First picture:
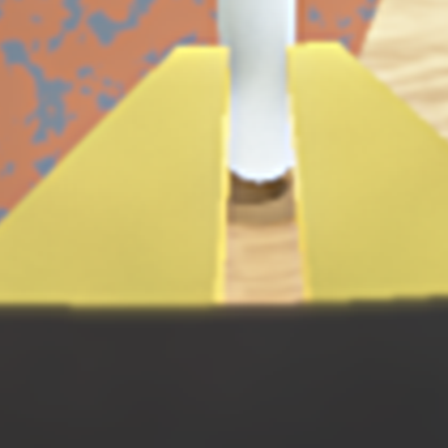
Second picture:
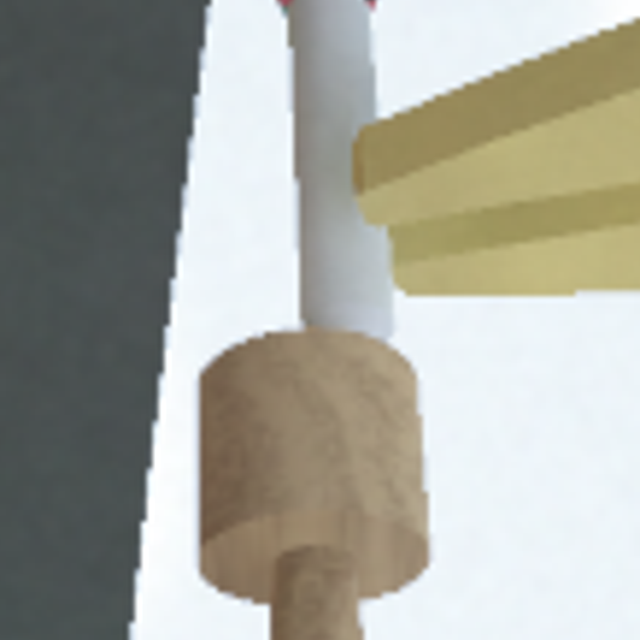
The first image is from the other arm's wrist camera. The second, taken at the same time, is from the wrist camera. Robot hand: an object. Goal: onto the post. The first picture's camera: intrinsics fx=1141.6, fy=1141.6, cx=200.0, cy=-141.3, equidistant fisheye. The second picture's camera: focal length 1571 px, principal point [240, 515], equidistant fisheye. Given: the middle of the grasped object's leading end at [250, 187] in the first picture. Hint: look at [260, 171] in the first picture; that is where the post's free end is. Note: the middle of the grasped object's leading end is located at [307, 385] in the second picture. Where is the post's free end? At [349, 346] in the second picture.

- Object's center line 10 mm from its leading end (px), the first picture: [252, 260]
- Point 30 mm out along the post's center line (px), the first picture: [264, 383]
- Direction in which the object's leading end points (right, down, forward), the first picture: [-0.04, -0.98, -0.18]
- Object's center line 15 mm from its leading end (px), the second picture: [313, 547]
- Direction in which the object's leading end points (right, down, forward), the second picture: [-0.01, -0.90, 0.44]
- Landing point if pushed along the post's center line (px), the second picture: [305, 347]
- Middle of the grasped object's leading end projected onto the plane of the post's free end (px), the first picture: [250, 157]

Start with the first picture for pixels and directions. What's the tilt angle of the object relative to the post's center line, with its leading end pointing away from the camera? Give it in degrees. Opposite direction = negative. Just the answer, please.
0

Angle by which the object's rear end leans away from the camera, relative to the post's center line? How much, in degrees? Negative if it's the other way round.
0

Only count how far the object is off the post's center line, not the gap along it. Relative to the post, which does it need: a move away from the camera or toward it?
toward

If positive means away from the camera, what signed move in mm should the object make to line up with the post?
-3.6 mm

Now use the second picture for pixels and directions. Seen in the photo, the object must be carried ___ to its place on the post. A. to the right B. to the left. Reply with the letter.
A

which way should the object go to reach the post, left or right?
right
